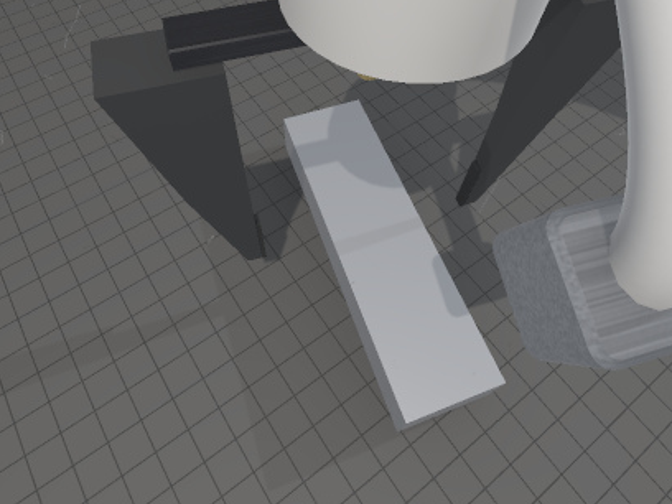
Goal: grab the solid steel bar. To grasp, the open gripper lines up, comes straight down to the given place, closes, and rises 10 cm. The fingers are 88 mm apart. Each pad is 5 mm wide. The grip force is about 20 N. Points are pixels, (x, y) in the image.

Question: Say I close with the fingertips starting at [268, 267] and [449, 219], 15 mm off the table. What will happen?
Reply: It's held firmly, and lifts cleanly.
